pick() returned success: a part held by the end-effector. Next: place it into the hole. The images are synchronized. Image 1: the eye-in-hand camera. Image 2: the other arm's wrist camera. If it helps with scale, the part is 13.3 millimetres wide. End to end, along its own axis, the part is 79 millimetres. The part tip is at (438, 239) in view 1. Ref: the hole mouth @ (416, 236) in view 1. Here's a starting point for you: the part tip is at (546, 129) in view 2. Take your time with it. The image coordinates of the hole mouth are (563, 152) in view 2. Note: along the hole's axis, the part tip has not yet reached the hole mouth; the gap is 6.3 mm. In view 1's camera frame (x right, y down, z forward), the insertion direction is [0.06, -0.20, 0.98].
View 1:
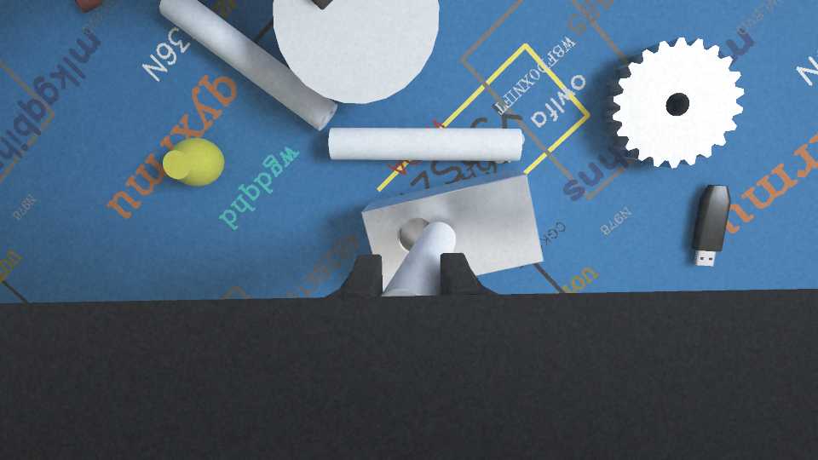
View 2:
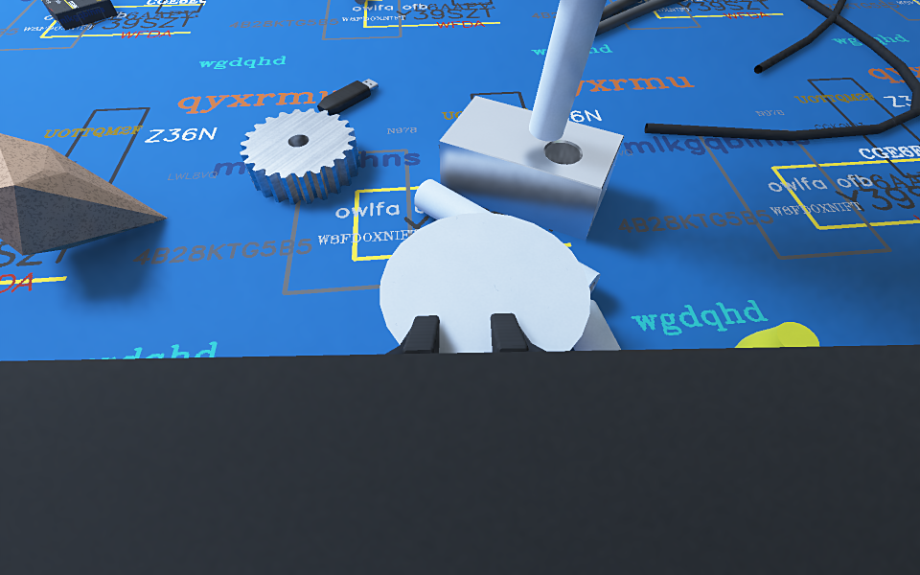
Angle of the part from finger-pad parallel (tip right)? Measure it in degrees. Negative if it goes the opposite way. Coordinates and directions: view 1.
+9

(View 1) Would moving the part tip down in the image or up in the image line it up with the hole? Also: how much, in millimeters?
Down, 0.4 mm

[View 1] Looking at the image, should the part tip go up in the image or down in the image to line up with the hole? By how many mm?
Down, 0.4 mm

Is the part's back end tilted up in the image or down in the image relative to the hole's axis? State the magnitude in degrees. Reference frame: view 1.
0°

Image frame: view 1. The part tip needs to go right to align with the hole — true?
No

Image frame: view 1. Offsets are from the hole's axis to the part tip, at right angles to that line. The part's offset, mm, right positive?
8.7 mm

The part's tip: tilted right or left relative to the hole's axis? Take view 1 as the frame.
Right

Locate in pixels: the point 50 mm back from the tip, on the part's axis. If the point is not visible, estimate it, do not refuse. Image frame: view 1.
(420, 278)

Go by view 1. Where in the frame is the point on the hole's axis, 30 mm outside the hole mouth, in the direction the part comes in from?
(411, 256)

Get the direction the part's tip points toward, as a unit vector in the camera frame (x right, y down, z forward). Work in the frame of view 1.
[0.16, -0.20, 0.97]

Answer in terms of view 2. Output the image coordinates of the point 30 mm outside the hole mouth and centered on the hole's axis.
(579, 77)

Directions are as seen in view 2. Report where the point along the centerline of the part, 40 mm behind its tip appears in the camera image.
(576, 23)

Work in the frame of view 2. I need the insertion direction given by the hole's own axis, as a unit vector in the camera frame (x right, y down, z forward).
[-0.02, 0.60, 0.80]

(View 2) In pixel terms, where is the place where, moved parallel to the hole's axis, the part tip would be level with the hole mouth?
(543, 143)

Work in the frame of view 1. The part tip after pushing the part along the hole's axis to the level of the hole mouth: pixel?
(438, 235)
